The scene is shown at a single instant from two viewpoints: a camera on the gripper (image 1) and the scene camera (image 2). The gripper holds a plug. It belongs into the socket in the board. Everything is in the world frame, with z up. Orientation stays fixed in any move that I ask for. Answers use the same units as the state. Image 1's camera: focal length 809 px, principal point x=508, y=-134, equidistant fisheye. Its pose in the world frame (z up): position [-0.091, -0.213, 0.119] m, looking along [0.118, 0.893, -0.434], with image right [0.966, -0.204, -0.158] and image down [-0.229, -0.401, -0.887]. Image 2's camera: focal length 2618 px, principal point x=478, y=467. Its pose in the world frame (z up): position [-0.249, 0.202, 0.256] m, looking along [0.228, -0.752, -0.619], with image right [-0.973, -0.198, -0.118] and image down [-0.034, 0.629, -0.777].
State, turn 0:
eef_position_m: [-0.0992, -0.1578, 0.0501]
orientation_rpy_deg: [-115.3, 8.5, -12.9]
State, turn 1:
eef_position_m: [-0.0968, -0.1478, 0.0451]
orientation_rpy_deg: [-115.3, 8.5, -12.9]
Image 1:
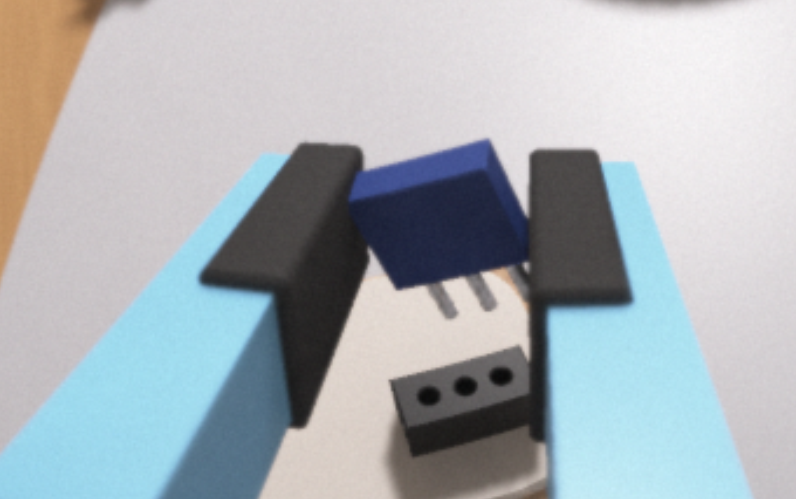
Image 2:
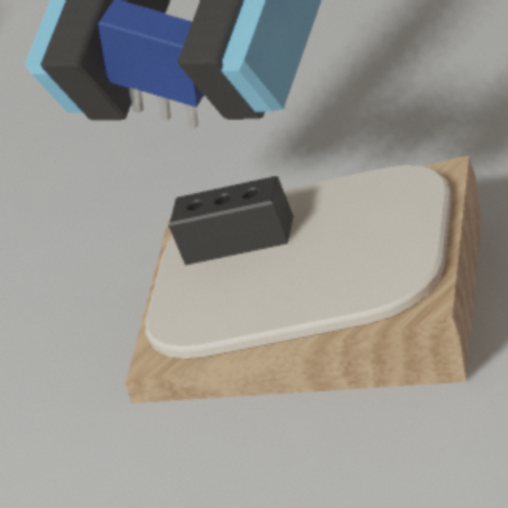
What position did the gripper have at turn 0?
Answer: [-0.0992, -0.1578, 0.0501]
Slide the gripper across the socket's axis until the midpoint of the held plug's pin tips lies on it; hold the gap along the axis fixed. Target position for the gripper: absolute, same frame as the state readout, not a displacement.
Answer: [-0.1007, -0.1482, 0.0457]
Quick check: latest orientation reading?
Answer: [-115.3, 8.5, -12.9]
